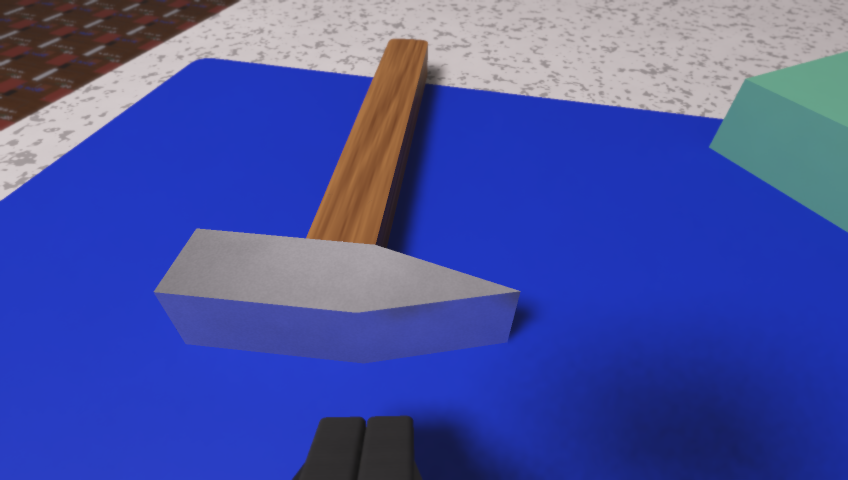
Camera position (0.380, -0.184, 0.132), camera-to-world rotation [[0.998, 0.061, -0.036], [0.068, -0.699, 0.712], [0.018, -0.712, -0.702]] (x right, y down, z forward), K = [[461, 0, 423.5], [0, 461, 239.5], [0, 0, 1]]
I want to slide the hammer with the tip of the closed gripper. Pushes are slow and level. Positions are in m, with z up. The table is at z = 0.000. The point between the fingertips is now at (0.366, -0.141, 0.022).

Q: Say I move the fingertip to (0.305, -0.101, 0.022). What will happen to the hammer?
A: It slides, and turns clockwise by about 10° (seen from above).
